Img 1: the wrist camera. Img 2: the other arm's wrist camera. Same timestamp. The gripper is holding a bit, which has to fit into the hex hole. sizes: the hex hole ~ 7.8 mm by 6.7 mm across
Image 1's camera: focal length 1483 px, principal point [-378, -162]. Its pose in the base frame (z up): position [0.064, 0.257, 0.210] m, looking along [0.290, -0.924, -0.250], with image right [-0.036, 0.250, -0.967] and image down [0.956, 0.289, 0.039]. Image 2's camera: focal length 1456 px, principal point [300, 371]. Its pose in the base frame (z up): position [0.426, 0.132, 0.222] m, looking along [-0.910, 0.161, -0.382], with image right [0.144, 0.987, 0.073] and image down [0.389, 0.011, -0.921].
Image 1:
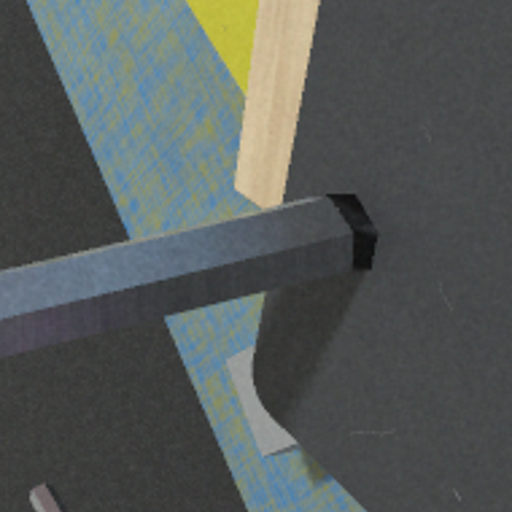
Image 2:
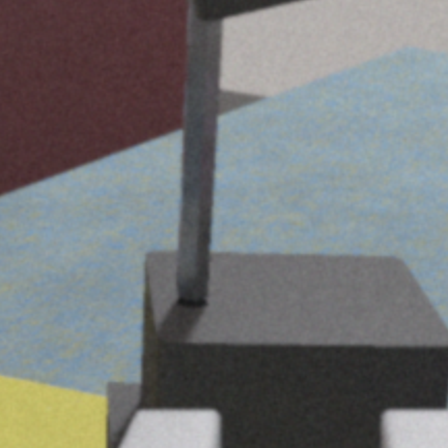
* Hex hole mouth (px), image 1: [347, 232]
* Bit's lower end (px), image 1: [332, 232]
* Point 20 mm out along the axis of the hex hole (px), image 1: [154, 256]
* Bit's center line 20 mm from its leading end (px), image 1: [133, 281]
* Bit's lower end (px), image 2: [191, 294]
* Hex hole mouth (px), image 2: [192, 302]
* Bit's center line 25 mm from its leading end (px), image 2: [197, 186]
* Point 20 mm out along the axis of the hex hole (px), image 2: [196, 212]
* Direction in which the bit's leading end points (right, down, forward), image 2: [-0.08, 0.86, 0.50]
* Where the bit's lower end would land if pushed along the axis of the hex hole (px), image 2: [191, 302]
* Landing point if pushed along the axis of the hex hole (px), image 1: [347, 230]
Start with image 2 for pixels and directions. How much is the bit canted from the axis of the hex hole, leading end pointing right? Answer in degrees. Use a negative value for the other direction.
0
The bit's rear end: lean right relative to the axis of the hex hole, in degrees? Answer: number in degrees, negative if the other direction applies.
0
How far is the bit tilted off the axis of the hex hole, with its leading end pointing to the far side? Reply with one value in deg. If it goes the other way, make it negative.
7
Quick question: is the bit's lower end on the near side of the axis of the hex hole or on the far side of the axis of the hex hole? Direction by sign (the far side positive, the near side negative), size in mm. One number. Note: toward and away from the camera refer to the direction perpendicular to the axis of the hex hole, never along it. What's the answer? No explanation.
0
